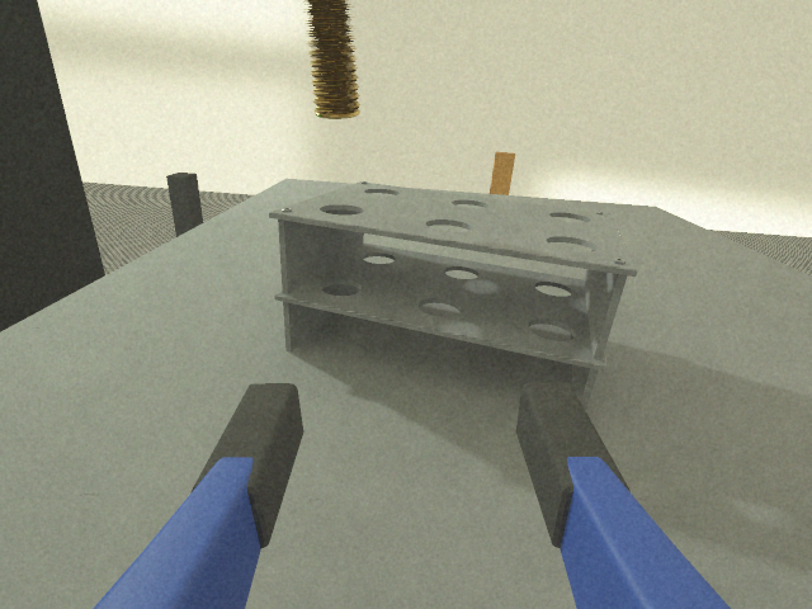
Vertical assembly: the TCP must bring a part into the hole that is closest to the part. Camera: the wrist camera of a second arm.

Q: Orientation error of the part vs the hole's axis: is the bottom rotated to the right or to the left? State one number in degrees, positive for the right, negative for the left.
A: 5

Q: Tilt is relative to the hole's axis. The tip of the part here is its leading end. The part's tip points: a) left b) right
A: b

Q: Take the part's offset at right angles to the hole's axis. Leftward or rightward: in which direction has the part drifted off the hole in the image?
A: Leftward

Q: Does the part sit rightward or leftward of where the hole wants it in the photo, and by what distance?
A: Leftward, 2 mm

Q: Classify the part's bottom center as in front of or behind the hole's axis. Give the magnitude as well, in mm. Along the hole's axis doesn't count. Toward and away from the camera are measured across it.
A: Unclear from this view: somewhere between 7 mm in front and 4 mm behind. I'd look again from closer, or from another side.

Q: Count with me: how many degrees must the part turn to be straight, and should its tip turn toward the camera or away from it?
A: 9 degrees, toward the camera.

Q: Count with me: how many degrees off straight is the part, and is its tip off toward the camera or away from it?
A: 9 degrees, away from the camera.

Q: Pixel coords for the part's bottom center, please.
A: x=337, y=114

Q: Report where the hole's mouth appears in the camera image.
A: x=341, y=209

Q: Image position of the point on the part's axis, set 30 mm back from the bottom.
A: x=330, y=31

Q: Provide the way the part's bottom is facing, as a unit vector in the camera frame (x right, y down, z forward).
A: [0.00, 0.82, 0.57]

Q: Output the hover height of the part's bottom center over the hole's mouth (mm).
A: 41 mm

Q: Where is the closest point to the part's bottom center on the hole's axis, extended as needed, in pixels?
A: x=342, y=114

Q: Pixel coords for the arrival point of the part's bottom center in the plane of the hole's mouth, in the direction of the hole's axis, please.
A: x=337, y=209
